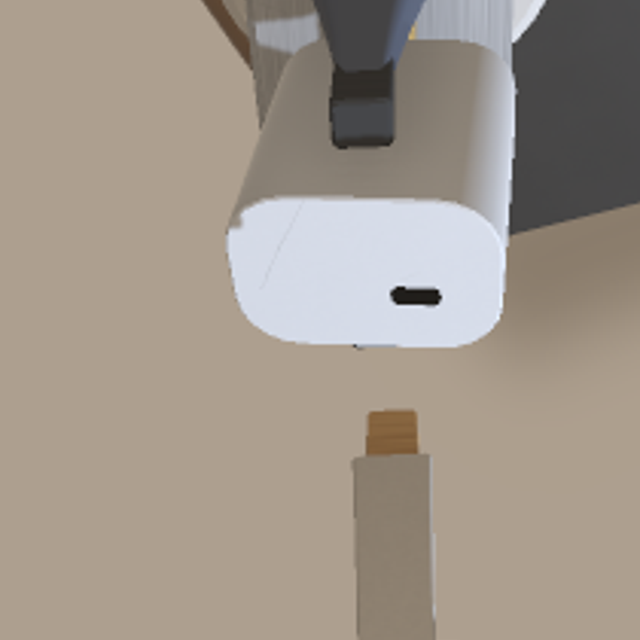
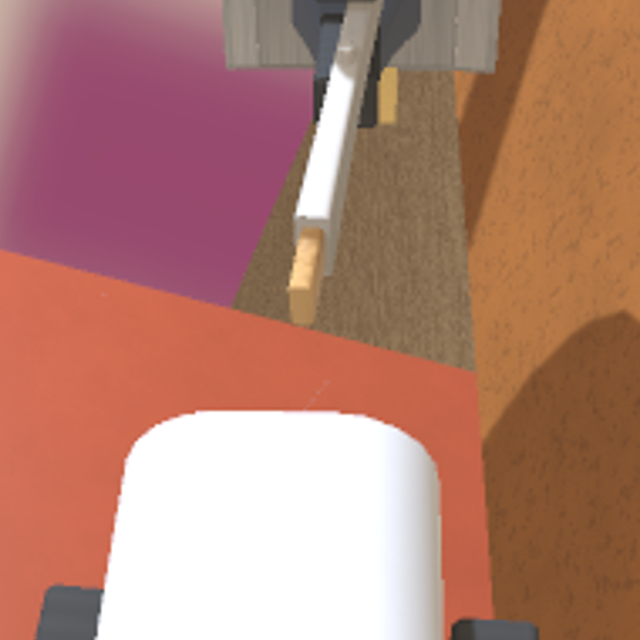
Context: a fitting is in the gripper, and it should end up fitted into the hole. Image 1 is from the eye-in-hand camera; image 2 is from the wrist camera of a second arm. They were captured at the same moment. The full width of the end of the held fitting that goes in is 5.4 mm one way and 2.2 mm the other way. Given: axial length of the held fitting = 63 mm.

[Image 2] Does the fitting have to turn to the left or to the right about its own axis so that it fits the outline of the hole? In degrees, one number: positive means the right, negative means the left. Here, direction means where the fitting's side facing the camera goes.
0

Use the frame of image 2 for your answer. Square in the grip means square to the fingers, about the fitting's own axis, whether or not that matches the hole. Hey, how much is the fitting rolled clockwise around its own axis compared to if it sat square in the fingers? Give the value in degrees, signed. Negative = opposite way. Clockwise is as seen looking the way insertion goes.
-1

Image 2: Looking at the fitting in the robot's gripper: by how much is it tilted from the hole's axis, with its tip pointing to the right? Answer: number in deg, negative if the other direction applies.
-5

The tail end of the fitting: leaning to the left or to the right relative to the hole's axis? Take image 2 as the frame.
Right

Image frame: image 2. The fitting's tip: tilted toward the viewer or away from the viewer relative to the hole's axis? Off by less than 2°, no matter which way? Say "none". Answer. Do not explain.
Away
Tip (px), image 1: (392, 417)
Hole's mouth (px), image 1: (415, 296)
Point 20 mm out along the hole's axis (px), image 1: (398, 420)
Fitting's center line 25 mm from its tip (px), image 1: (396, 603)
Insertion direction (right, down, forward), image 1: [0.01, -0.78, 0.63]
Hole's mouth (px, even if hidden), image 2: (246, 499)
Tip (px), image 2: (301, 306)
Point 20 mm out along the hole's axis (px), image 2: (265, 321)
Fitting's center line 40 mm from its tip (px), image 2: (358, 34)
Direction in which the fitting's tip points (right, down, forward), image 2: [-0.09, 0.81, -0.58]
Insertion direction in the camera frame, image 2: [0.02, 0.74, -0.67]
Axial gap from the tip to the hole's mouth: 22.3 mm
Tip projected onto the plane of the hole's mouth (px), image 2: (286, 502)
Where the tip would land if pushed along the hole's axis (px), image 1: (412, 277)

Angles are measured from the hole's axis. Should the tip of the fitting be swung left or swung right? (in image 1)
It should be swung right.

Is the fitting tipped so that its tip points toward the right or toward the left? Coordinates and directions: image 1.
Its tip points toward the left.
